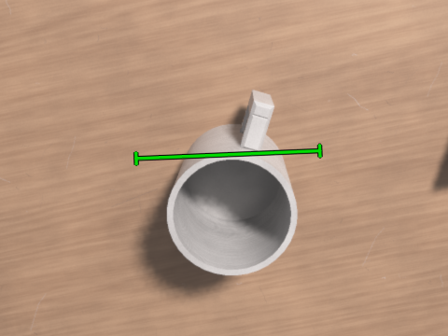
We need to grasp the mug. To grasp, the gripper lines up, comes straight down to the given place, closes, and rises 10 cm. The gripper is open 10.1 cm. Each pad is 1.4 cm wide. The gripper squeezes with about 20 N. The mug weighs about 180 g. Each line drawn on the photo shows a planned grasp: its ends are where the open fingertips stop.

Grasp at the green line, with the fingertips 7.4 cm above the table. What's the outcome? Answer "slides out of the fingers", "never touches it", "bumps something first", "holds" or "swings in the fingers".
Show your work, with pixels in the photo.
Open fingertips: (136, 158) and (319, 150)
Way in: clear.
The fingers overlap it by 0.3 cm from their tips.
They meet a corner or a slope.
That's too steep for friction to hold.
Answer: slides out of the fingers
